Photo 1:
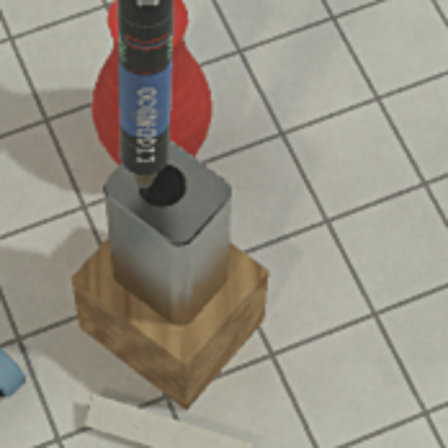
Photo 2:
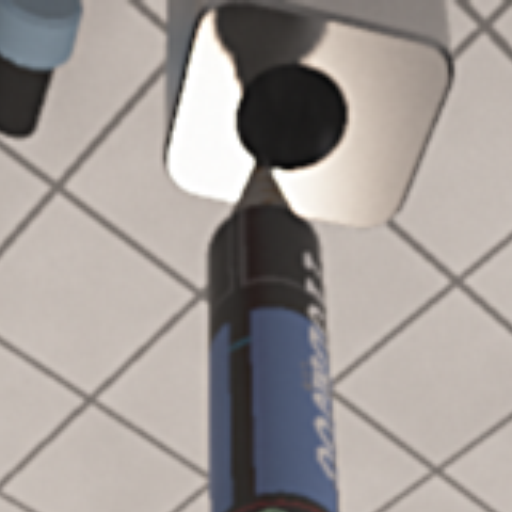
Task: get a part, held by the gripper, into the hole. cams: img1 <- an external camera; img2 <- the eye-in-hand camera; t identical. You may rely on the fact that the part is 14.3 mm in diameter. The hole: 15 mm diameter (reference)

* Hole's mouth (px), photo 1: x=162, y=185
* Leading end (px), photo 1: x=144, y=191
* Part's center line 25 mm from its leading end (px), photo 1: x=144, y=146
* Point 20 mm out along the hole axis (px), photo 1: x=161, y=153
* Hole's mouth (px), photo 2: x=290, y=119
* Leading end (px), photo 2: x=260, y=159
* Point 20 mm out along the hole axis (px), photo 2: x=295, y=223
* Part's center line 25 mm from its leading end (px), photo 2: x=264, y=279
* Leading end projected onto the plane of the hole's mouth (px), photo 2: x=260, y=153
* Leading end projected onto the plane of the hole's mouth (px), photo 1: x=144, y=193
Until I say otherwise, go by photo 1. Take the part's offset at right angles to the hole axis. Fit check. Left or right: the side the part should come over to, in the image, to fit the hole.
Right
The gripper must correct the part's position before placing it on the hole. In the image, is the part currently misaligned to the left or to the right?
To the left
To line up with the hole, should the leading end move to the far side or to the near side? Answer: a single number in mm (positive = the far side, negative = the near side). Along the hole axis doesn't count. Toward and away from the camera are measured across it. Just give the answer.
2
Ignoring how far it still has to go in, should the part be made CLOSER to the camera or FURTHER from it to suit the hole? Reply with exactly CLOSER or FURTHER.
FURTHER
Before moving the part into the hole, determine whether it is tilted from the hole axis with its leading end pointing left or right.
Left
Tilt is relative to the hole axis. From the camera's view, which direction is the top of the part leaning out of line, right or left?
Right
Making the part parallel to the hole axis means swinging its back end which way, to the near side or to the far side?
Near side
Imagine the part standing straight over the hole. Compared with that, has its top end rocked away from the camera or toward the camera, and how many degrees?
Away from the camera, 3 degrees.
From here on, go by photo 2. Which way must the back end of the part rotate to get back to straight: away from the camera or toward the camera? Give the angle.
Away from the camera, 4°
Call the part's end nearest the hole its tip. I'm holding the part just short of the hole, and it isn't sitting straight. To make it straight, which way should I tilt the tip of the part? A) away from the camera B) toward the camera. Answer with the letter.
B
